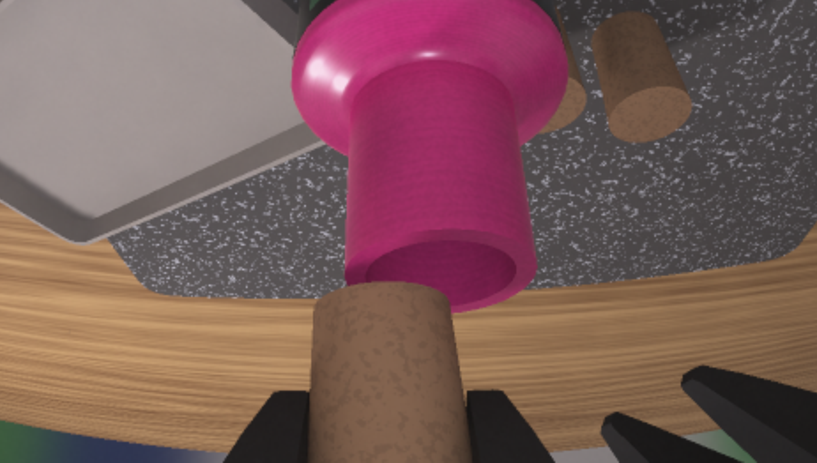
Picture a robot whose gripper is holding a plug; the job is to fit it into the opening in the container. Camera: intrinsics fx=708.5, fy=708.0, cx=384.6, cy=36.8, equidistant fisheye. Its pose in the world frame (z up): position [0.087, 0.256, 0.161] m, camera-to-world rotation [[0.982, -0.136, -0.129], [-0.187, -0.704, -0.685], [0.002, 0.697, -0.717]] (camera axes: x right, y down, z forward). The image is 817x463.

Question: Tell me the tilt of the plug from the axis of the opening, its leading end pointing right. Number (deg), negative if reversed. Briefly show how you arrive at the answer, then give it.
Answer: Leading end at (381, 310)
20 mm back along its center line: (387, 420)
If it were straight, that would be at (381, 420)
The difference has a component of 5.9 px right
At about 6.3 px/mm, that's 5.9 / 6.3 = 0.9 mm
Its back end leans asin(0.9 / 20) = 3° that way, so its leading end points left
=> -3

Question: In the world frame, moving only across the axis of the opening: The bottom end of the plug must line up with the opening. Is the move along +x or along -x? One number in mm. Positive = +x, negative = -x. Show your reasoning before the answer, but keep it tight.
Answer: Move right ≈ 10.1 mm, along [0.99, -0.15, 0.00]
Move farther from the camera ≈ -6.9 mm, along [-0.15, -0.99, 0.00]
x: 10.1 × 0.99 + -6.9 × -0.15 = 11.0 mm
=> 11.0

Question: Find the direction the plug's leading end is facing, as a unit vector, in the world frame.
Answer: [-0.04, 0.02, -1.00]

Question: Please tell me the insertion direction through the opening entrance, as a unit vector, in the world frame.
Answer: [0.00, 0.00, -1.00]

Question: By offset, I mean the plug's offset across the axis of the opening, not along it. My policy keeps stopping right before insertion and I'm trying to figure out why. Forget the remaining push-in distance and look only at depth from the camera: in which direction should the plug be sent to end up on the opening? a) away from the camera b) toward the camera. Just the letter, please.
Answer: b

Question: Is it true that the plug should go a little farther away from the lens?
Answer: No

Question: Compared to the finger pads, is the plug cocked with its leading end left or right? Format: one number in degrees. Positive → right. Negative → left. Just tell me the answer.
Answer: -3

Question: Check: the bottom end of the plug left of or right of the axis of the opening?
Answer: Left

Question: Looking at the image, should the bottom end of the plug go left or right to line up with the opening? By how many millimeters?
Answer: Right, 10.1 mm

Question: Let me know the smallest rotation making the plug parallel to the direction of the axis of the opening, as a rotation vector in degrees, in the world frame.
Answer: [-1, -3, 0]

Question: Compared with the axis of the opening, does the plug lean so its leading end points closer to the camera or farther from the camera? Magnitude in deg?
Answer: Closer, 1°

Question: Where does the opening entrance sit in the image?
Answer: (441, 276)

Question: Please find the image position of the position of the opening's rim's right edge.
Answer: (516, 273)

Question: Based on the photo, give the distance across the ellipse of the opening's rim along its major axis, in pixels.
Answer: 151 px

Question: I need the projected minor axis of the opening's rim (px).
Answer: 66 px

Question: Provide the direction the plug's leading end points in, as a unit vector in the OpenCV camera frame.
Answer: [-0.05, -0.70, 0.71]

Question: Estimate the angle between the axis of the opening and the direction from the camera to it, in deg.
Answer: 64°

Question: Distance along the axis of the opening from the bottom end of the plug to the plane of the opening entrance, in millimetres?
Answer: 2.8 mm

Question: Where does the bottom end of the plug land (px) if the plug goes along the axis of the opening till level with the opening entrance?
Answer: (381, 295)
